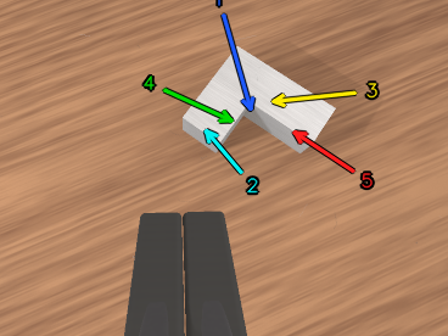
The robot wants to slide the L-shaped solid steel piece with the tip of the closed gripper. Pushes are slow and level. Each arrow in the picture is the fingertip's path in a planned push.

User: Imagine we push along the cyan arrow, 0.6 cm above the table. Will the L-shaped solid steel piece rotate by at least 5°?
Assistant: Yes
